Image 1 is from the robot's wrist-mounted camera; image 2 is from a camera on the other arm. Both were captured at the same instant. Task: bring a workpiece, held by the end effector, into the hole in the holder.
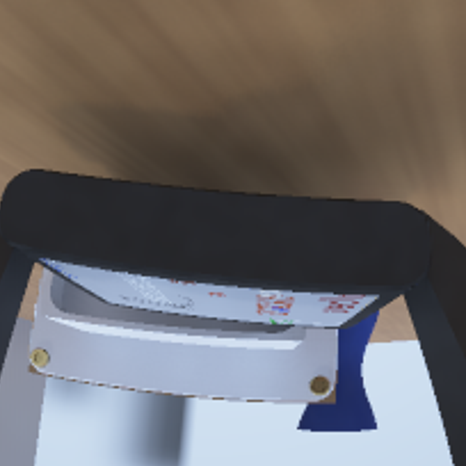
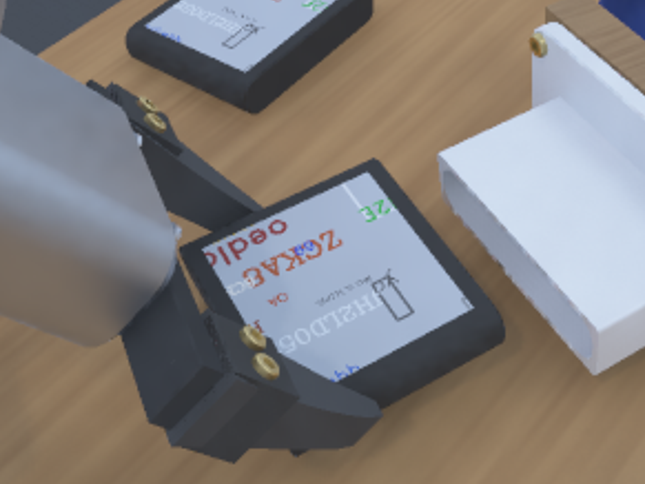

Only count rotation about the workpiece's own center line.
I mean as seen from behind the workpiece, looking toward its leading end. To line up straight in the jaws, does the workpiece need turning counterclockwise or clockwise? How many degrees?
Counterclockwise, 8°
